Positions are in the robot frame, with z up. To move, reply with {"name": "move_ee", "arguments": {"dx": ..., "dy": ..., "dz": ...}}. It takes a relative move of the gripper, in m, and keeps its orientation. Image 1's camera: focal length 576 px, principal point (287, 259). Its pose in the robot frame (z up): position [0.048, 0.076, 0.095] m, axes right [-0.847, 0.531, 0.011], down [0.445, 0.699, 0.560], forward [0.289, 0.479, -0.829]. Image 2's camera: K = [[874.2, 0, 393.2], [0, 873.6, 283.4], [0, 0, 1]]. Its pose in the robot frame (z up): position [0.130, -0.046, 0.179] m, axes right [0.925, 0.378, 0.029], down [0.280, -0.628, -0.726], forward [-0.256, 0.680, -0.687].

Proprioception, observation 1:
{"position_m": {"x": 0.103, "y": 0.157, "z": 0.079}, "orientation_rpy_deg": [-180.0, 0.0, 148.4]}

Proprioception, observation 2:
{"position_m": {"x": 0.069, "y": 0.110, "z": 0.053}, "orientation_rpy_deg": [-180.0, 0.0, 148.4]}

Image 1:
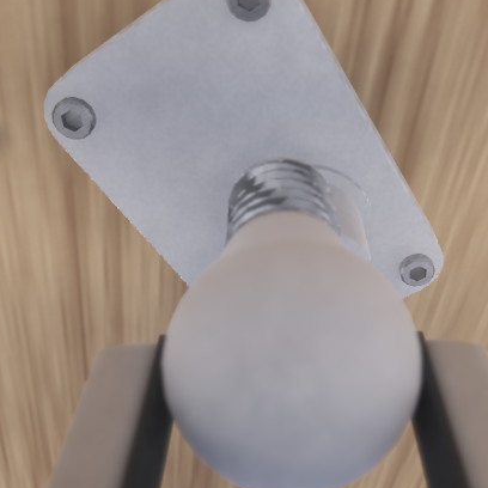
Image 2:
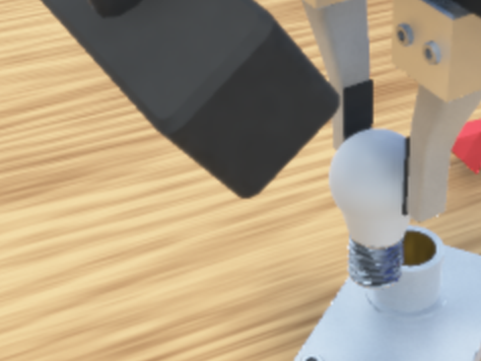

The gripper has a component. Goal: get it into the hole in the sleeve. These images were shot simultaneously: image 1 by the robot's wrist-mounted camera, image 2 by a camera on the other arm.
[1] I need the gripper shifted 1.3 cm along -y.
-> {"name": "move_ee", "arguments": {"dx": 0.000, "dy": -0.013, "dz": 0.000}}

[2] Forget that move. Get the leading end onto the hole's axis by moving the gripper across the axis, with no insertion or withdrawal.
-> {"name": "move_ee", "arguments": {"dx": 0.004, "dy": 0.014, "dz": 0.000}}

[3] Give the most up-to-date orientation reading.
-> [-180.0, 0.0, 148.4]
